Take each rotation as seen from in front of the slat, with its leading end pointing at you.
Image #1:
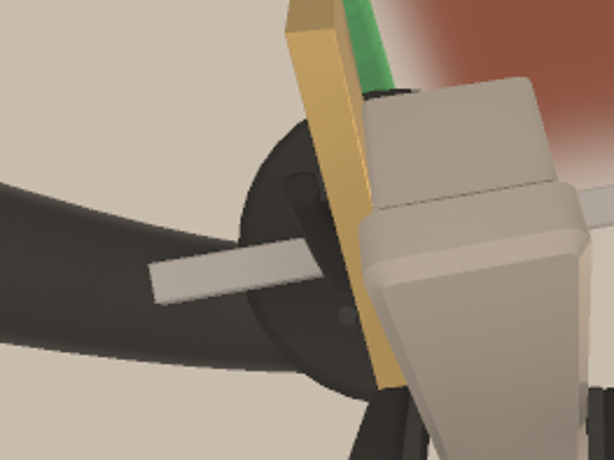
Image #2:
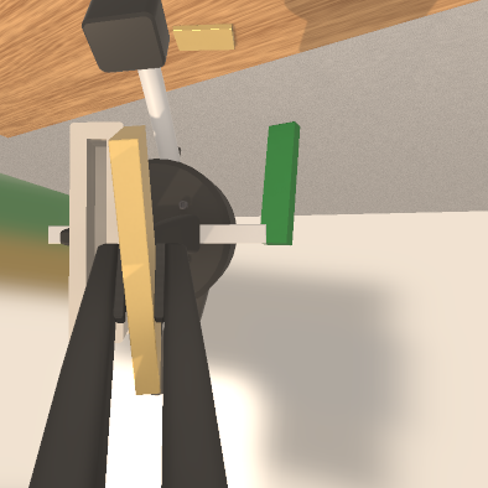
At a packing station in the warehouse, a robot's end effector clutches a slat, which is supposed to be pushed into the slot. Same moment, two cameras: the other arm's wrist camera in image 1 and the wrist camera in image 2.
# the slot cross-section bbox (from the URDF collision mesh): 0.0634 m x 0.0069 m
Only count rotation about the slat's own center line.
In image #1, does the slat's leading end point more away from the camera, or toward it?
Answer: Toward

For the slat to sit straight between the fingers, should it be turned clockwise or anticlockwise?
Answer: Anticlockwise
